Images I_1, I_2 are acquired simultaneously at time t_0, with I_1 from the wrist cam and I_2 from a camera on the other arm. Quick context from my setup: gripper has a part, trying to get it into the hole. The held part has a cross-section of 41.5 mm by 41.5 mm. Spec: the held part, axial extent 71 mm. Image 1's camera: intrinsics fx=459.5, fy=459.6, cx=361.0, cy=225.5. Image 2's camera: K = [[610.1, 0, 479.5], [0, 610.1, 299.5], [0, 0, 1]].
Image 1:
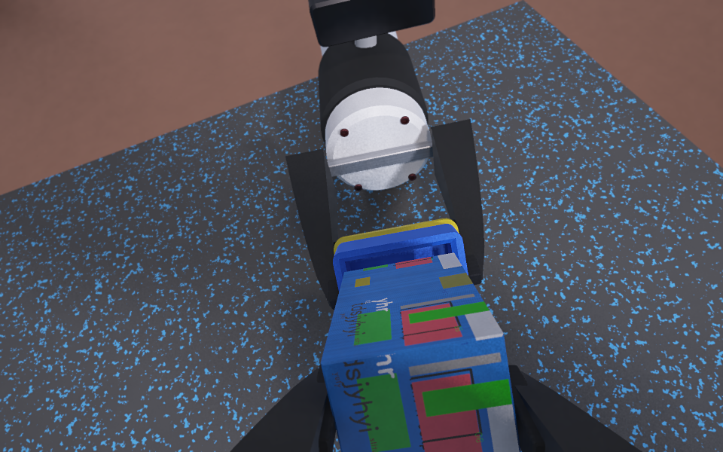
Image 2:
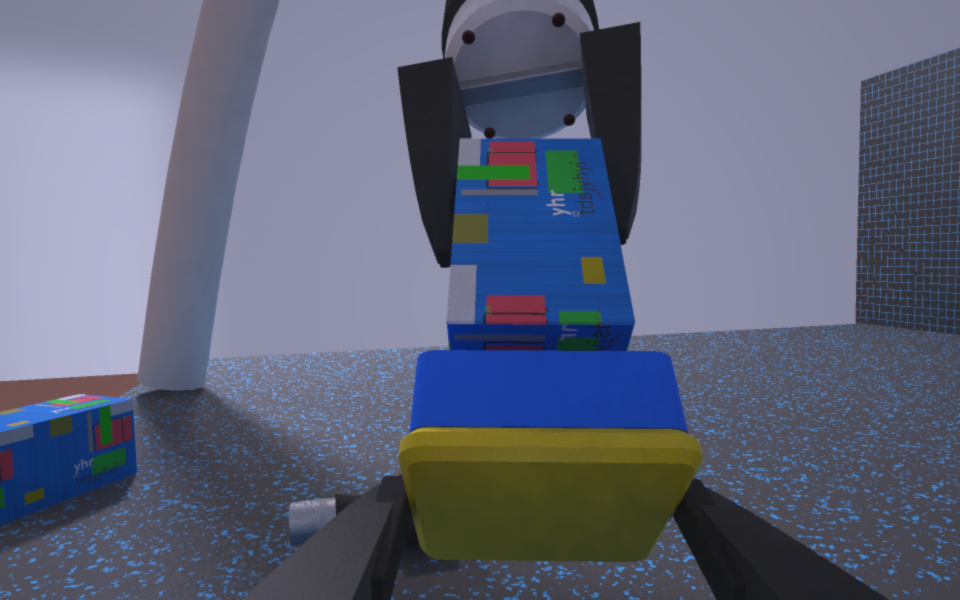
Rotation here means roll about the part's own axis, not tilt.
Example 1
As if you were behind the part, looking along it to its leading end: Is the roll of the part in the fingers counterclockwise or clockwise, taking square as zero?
counterclockwise
